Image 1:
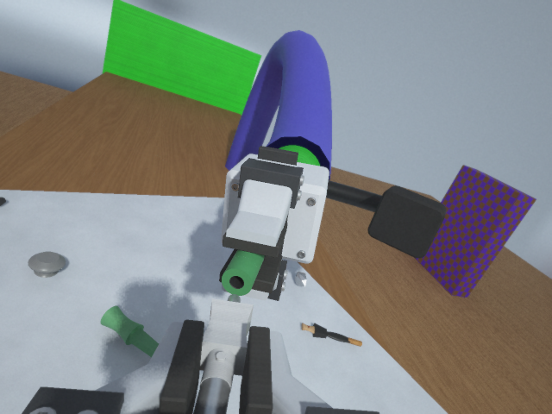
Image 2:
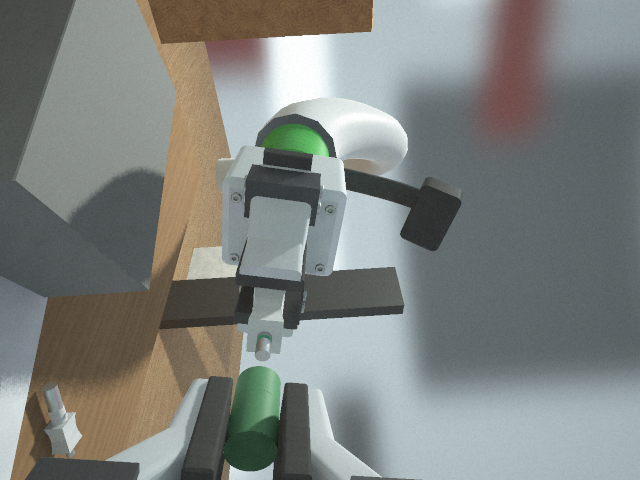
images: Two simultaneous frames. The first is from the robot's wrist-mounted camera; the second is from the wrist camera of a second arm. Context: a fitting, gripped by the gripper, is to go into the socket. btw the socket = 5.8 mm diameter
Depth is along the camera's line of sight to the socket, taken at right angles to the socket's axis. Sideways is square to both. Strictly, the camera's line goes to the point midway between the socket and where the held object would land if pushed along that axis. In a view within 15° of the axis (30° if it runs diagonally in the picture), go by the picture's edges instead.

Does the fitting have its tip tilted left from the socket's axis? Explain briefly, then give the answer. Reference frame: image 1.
Tip at (234,299)
30 mm back along its center line: (220,362)
If it were straight, that would be at (205,359)
The difference has a component of 15.0 px right
At about 3.33 px/mm, that's 15.0 / 3.33 = 4.5 mm
Its rear end leans asin(4.5 / 30) = 9° that way, so its tip points left
Final answer: Yes
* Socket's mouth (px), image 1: (236,282)
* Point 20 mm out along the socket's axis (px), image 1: (221,313)
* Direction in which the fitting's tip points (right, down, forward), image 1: [0.02, -0.39, 0.92]
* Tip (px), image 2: (262,356)
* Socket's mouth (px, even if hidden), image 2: (258,384)
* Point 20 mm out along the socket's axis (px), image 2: (263,344)
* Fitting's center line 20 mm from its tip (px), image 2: (267,315)
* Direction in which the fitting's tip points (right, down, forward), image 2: [0.04, 0.49, -0.87]
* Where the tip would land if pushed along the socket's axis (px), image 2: (259,378)
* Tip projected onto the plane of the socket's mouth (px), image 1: (241,283)
